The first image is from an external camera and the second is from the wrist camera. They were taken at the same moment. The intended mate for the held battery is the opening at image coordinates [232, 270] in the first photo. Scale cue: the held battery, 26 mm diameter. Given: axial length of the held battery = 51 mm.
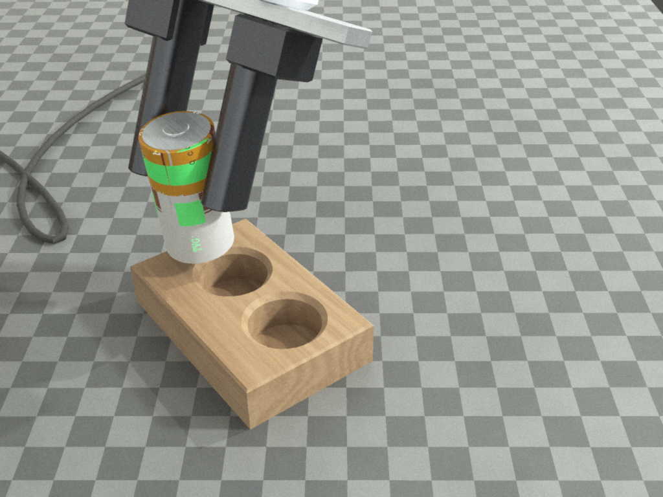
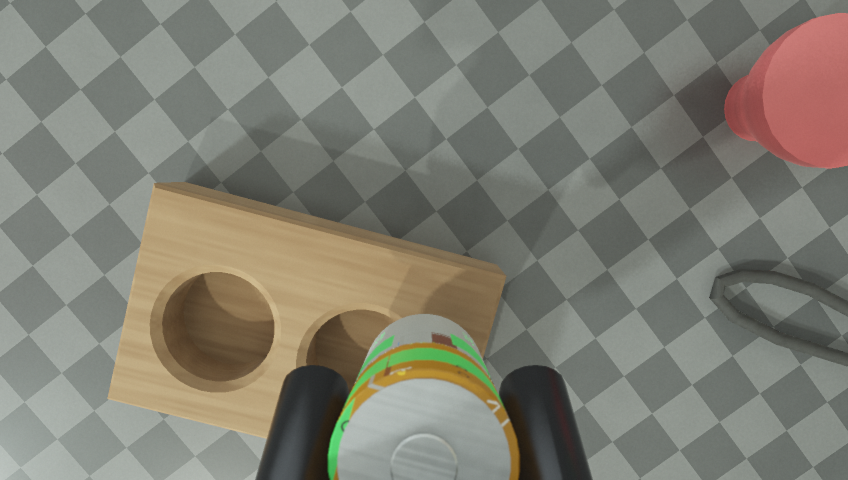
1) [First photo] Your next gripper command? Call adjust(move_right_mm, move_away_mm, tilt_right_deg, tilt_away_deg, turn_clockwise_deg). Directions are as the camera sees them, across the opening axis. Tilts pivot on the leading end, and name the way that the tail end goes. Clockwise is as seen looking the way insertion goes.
adjust(10.8, -10.0, 4, 4, 0)
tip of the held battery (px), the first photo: [200, 241]
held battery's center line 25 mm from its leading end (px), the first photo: [188, 189]
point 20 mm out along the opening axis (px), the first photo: [228, 227]
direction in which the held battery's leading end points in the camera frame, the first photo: [0.06, 0.75, 0.66]
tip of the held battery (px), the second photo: [423, 372]
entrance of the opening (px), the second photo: [360, 366]
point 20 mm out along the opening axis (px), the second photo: [350, 399]
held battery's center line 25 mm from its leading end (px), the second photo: [423, 407]
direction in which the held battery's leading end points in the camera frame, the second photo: [0.00, -0.02, 1.00]
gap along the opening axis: 8.0 mm
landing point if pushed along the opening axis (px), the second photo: [423, 360]
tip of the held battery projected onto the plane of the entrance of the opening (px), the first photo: [202, 258]

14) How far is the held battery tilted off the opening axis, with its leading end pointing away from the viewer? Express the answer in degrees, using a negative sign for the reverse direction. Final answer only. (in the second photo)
5

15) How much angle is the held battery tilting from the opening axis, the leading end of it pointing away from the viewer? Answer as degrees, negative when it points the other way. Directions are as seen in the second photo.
5
